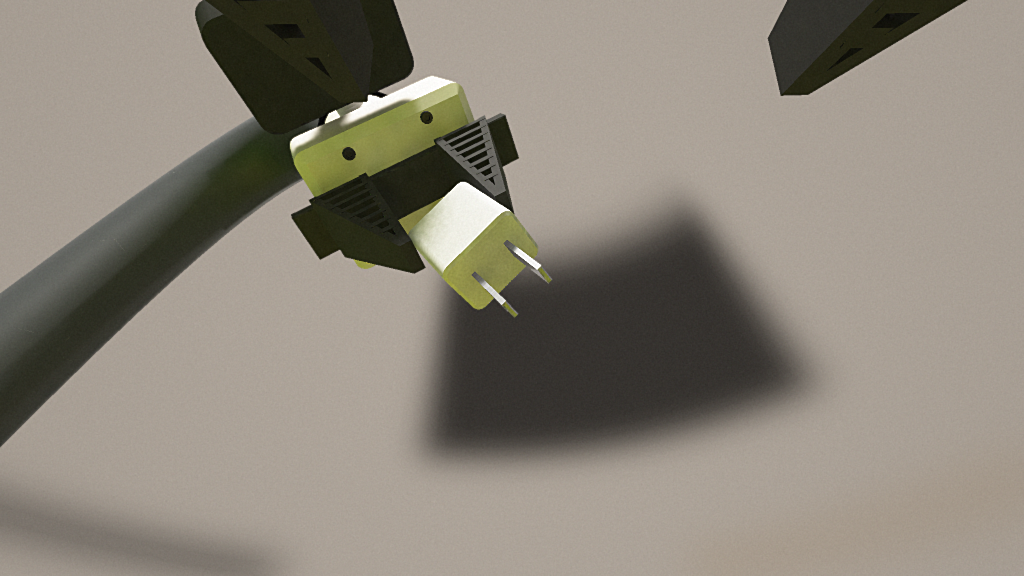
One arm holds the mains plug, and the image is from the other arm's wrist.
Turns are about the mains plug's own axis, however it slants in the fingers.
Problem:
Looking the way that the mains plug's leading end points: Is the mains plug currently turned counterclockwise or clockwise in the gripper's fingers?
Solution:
clockwise
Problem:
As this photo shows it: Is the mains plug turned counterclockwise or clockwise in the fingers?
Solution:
counterclockwise
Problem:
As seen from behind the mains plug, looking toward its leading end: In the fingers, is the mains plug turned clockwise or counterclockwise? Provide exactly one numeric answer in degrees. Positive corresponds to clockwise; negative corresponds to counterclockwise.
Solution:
+17
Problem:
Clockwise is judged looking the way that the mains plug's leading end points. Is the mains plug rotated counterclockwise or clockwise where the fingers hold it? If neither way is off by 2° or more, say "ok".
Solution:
clockwise
